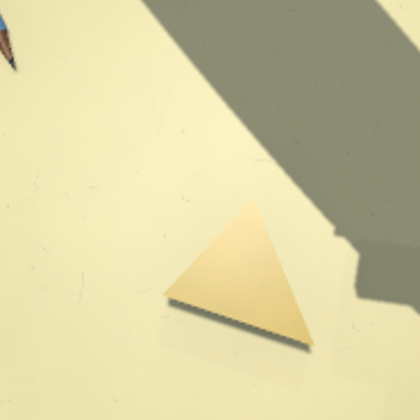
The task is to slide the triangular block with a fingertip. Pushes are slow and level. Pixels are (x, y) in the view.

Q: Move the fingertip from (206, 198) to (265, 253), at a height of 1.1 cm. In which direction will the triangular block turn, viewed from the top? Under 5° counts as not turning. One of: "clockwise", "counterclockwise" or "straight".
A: clockwise
